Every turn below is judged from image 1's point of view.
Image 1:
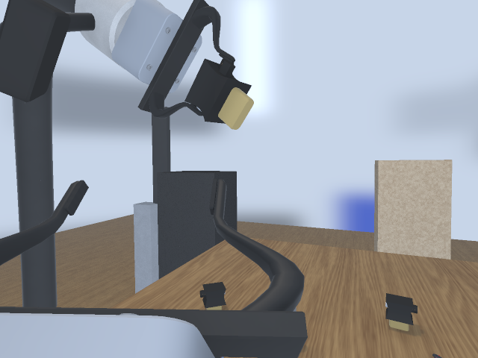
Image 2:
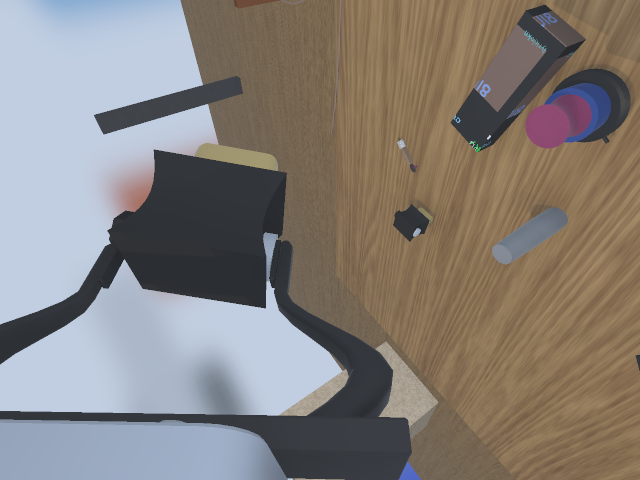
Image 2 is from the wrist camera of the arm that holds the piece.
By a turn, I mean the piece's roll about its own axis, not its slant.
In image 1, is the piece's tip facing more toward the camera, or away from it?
toward

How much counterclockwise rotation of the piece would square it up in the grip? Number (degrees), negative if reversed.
-11
